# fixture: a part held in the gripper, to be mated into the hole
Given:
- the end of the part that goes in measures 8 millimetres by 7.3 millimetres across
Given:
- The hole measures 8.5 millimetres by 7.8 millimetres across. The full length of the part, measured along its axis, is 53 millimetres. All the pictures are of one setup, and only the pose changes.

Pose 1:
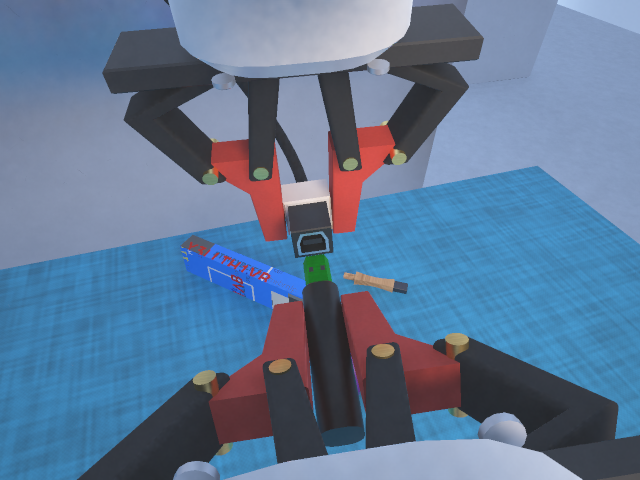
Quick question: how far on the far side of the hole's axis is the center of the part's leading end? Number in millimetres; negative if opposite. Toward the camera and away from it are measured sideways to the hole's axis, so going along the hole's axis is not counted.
0
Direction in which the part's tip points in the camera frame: [-0.12, -0.70, 0.70]

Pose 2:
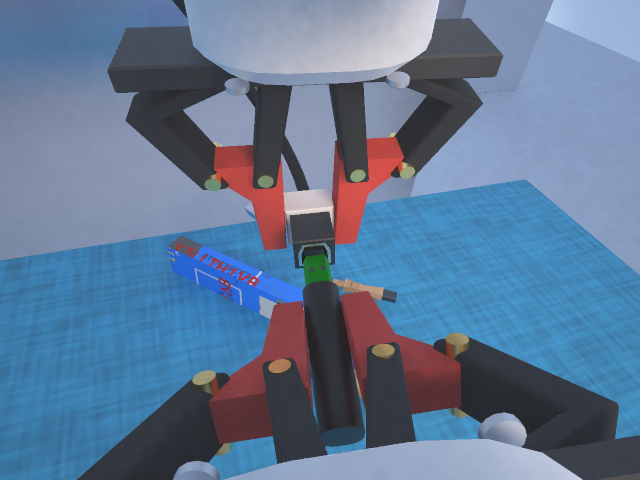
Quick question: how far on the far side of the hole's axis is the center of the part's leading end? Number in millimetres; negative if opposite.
0
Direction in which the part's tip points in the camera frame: [-0.12, -0.70, 0.70]

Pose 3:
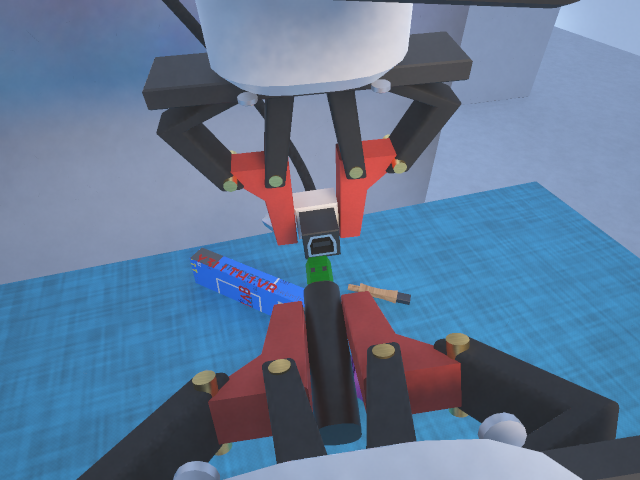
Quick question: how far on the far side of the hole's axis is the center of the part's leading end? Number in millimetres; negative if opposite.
-8
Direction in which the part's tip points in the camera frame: [-0.09, -0.67, 0.73]

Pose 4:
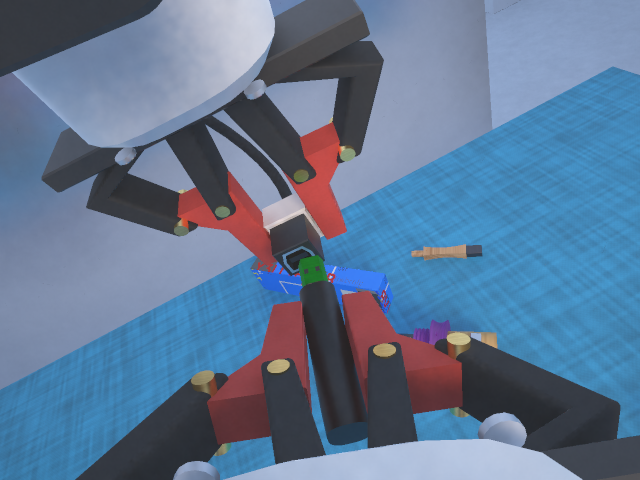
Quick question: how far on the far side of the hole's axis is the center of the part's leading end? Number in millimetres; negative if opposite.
-3
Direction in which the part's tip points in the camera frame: [-0.18, -0.67, 0.72]

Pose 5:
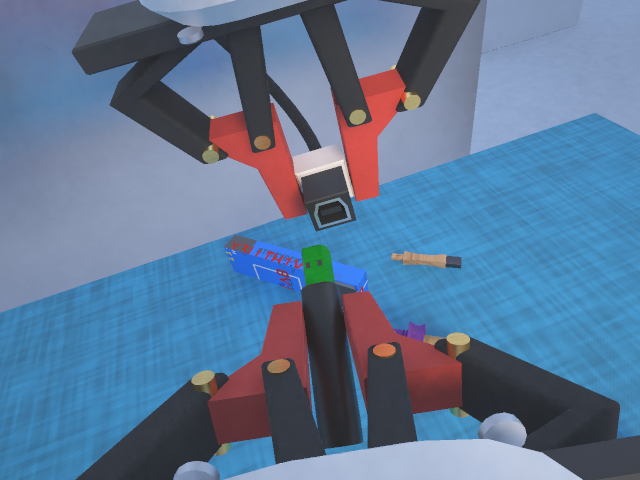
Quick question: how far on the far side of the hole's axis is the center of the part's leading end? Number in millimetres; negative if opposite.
7
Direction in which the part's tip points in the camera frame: [-0.14, -0.91, 0.39]

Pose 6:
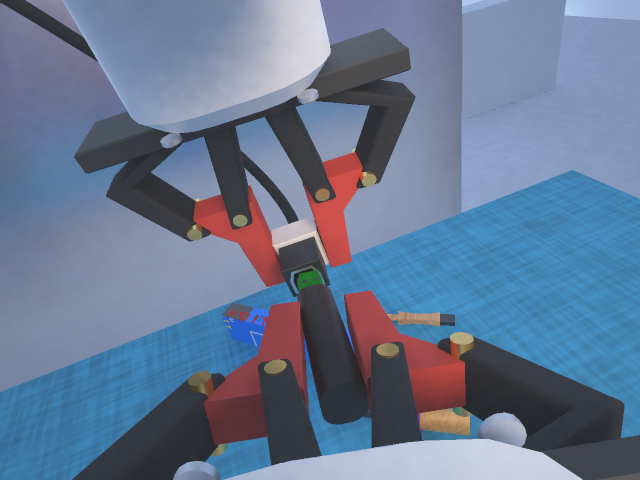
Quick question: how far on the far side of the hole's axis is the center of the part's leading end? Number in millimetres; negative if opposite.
-1
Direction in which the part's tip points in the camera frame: [-0.16, -0.39, 0.91]

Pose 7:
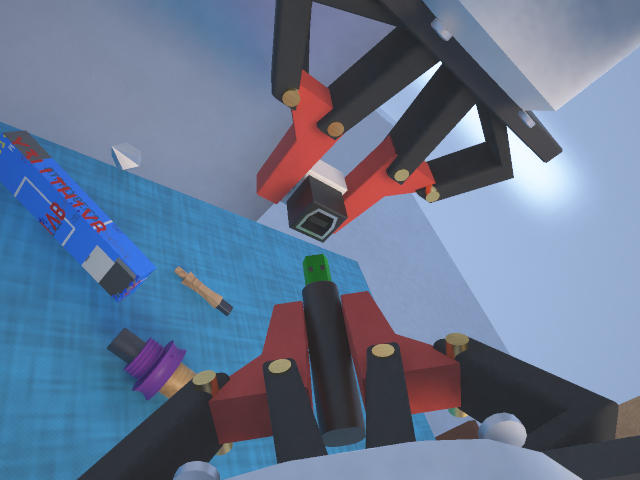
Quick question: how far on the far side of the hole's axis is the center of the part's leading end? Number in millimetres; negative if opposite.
11
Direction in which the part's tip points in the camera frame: [-0.13, -0.71, 0.69]

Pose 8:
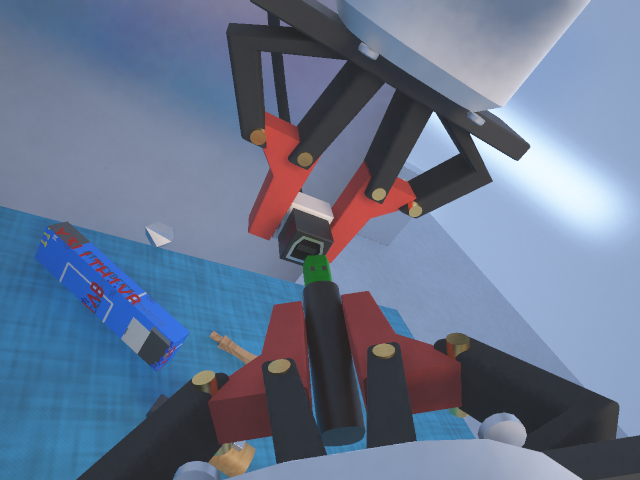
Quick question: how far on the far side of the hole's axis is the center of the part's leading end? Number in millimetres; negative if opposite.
2
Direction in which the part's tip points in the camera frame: [-0.12, -0.70, 0.70]
